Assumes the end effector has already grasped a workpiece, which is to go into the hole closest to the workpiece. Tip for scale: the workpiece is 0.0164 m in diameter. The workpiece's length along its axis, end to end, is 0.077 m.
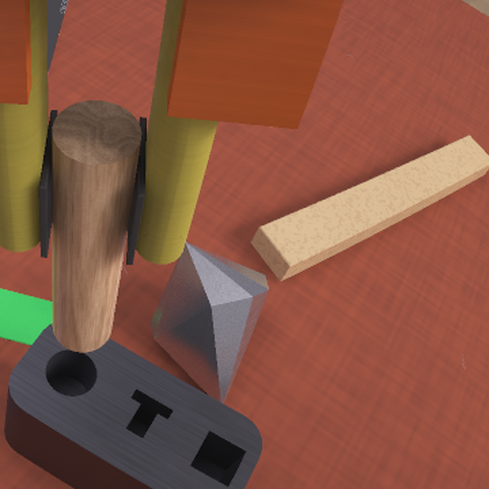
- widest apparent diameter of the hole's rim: 52 px
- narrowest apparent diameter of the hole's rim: 46 px

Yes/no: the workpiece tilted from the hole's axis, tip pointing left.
no

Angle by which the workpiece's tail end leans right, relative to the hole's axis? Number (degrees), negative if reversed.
-5
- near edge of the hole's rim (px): (64, 395)
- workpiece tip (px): (82, 325)
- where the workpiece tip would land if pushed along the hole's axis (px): (65, 384)
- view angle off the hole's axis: 26°
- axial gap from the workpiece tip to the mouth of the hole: 41.0 mm
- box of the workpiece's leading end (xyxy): [52, 300, 111, 352]
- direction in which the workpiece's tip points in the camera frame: [-0.03, 0.62, 0.79]

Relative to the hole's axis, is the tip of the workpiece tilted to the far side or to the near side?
far side

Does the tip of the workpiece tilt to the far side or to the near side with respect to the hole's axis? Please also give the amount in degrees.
far side, 3°
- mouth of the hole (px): (71, 372)

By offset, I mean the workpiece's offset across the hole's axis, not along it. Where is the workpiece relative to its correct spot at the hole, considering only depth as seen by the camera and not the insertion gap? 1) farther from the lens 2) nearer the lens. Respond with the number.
2

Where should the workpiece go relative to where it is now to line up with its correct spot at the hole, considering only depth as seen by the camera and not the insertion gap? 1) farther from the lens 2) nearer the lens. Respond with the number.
1
